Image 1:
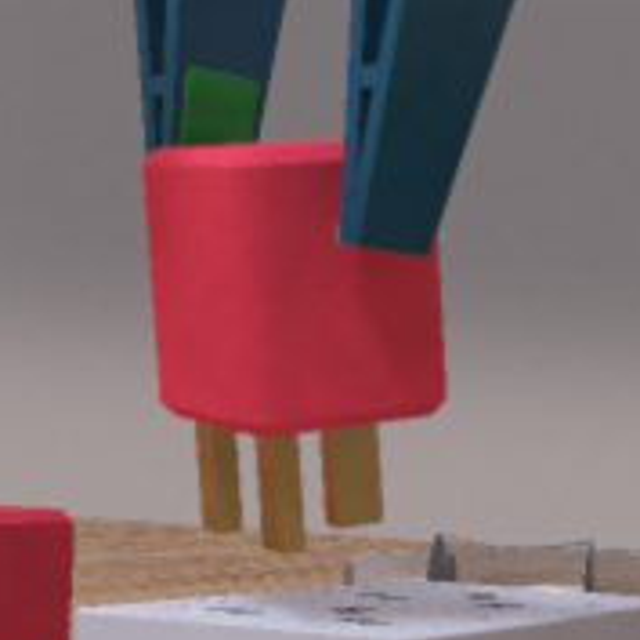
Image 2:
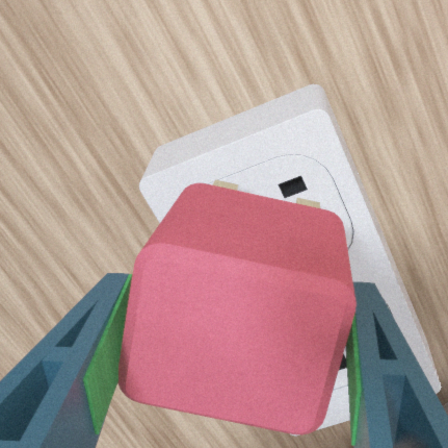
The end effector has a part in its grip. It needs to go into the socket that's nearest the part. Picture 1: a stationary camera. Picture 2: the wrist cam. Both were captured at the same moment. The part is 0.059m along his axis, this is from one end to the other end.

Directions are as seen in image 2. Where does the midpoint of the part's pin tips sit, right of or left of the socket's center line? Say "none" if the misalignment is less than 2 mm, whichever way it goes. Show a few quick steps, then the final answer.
Tip at [259, 230], socket at [270, 226]
Gap along the axis ≈ 12.6 mm
Pushed straight in, it lands at [261, 207]
Its miss has a component of 10.8 px left
Scale that way ≈ 3.43 px/mm
Offset = 10.8 / 3.43 = 3.1 mm
Answer: left
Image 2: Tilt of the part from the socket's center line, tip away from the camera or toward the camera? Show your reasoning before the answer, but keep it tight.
If it were straight, the part would be seen about 32° from end-on
It's seen about 22° from end-on
Its tail end leans 32 - 22 = 10° toward the camera, so its tip points away from the camera
Answer: away
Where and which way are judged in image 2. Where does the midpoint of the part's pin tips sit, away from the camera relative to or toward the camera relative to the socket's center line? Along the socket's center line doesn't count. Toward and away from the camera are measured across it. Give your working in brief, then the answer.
Image 2: tip at [259, 230], socket at [270, 226]
Image 1: tip at [310, 532], socket at [328, 612]
Let g be the gap along the axis, d the offset away from image 2's camera, and s the offset to the right in image 2
s ≈ -3.1 mm
In image 2 it looks 1.1 mm out along the axis: 0.52 g + 0.86 d + 0.01 s = 1.1
In image 1 it looks 12.1 mm out along the axis: 1.0 g + 0.05 d + 0.07 s = 12.1
Solving: g = 12.6 mm, d = -6.3 mm
Answer: toward
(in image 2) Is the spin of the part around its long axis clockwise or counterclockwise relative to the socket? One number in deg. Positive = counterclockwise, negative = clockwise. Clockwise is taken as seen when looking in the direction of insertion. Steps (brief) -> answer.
Across its tip, its midline runs from [208, 219] to [310, 241]
Matched to the socket, that would run from [212, 248] to [307, 211]
So it's rolled about 35° clockwise
Answer: -35
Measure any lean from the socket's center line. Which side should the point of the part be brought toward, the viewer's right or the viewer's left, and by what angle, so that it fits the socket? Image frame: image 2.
The viewer's left, 3°
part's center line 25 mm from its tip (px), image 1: [299, 369]
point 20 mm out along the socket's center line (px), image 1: [335, 483]
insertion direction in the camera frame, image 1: [-0.05, 1.00, -0.03]
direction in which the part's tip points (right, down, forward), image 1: [0.04, 0.99, 0.14]
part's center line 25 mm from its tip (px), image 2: [250, 269]
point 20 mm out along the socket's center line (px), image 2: [269, 265]
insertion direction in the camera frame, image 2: [-0.01, -0.46, 0.89]
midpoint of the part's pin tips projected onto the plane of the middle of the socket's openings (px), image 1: [306, 615]
